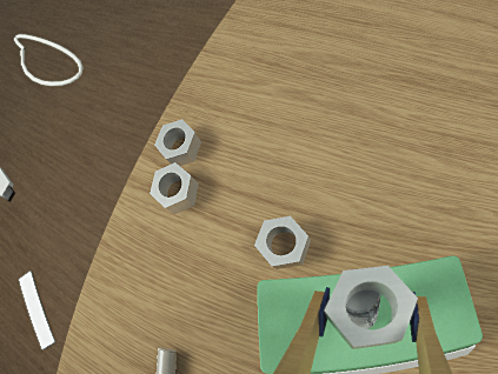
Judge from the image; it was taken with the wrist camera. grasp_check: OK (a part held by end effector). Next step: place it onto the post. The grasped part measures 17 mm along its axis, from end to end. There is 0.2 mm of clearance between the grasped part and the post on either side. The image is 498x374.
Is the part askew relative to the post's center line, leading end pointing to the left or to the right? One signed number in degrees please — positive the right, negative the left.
-4

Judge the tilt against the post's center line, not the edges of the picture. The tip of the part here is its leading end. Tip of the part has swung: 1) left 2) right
1

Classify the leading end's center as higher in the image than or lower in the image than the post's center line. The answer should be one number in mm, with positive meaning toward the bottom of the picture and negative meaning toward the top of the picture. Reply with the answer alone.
+10.0

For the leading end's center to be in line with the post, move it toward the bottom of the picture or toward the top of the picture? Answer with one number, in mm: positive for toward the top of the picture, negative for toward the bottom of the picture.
+10.0

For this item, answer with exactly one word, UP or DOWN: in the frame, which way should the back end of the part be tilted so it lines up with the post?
UP

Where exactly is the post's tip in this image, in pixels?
[359, 292]

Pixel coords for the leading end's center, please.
[368, 311]

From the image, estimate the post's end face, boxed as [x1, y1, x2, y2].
[338, 273, 379, 310]

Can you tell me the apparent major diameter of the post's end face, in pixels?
40 px

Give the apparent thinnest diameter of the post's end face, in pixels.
37 px

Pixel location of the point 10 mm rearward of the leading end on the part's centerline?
[370, 308]

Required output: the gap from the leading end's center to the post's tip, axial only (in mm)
2.1 mm

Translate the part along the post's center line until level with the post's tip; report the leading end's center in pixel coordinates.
[368, 312]

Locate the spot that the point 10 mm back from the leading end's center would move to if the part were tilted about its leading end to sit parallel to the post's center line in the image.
[368, 306]
